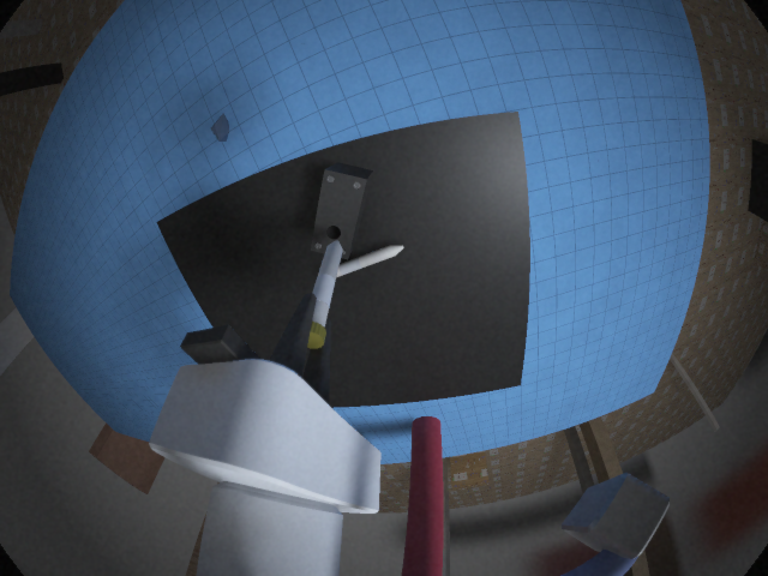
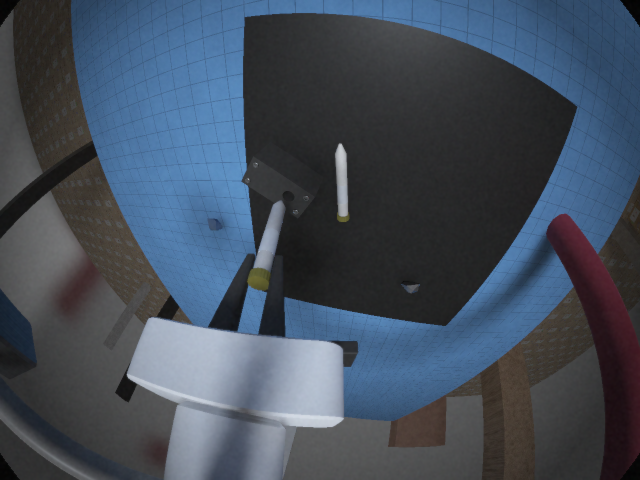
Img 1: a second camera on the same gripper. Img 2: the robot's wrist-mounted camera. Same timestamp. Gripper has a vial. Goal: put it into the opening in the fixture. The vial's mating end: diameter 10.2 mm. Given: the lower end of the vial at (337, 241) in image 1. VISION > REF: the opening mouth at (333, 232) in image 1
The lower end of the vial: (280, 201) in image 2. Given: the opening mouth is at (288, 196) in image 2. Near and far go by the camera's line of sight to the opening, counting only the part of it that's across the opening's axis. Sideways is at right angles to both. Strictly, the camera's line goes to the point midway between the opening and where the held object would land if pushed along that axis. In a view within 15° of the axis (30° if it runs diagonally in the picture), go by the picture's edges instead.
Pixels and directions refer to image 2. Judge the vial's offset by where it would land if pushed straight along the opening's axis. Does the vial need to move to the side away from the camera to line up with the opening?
Yes

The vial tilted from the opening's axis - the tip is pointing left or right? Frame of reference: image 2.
Left

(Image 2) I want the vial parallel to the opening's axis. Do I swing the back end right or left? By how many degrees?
Left, 9 degrees
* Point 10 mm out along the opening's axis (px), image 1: (330, 237)
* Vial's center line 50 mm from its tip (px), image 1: (322, 294)
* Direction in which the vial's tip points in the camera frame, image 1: [0.03, -0.66, 0.75]
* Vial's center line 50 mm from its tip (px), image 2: (268, 245)
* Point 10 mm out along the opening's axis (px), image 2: (284, 202)
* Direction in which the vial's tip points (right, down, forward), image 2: [0.03, -0.66, 0.75]
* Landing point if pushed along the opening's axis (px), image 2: (288, 188)
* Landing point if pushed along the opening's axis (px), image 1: (343, 230)

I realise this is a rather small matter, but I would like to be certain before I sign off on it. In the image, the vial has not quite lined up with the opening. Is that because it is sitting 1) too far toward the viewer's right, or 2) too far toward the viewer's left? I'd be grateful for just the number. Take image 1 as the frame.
1

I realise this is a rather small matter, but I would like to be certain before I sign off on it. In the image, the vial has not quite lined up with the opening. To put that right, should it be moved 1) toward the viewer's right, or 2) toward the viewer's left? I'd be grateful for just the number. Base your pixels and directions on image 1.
2
